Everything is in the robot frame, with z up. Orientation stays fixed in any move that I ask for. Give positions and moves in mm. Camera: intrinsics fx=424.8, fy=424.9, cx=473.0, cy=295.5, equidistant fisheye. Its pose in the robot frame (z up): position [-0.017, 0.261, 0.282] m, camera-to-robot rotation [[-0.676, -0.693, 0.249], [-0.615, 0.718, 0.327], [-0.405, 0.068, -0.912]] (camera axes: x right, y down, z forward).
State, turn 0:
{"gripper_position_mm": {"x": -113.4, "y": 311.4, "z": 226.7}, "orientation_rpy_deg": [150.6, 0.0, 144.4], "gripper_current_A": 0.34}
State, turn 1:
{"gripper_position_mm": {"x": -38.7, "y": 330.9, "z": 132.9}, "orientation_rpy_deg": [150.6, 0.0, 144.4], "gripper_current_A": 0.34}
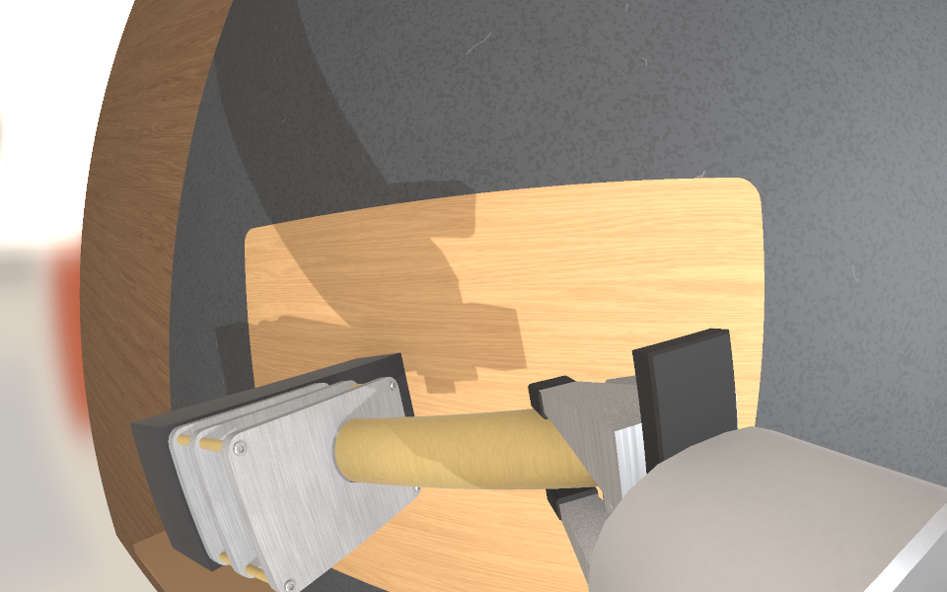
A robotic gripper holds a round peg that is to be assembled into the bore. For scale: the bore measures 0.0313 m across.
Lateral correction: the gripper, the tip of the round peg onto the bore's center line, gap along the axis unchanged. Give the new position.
{"x": -39.6, "y": 331.5, "z": 131.3}

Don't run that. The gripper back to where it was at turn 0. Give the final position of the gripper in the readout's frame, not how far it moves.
{"x": -113.4, "y": 311.4, "z": 226.7}

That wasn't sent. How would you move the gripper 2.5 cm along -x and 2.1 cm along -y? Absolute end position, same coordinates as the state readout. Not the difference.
{"x": -63.7, "y": 309.9, "z": 132.9}
